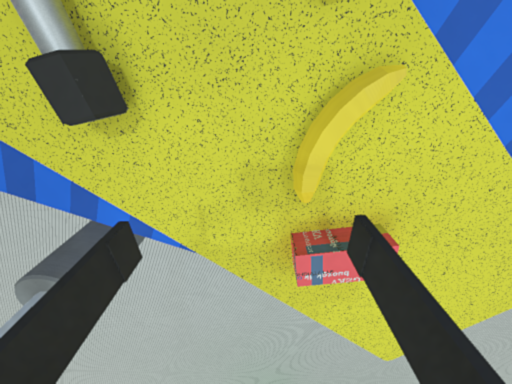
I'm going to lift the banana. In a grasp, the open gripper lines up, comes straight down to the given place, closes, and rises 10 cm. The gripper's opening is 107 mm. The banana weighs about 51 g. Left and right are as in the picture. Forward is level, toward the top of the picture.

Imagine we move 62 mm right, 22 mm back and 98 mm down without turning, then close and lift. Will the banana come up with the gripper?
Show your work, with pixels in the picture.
Open fingertips: (258, 190) and (369, 187)
Their height above the table: 5 mm
Way in: clear.
The fingers overlap it by 16 mm from their tips.
Width at the pads: 23 mm
Once gripped, the pads press on it about 10° from head-on.
Weight: about 51 g
Center of mass: (331, 136), 52 mm horizontally from the middle of where it's gripped
The pads can hold that.
Answer: Yes.
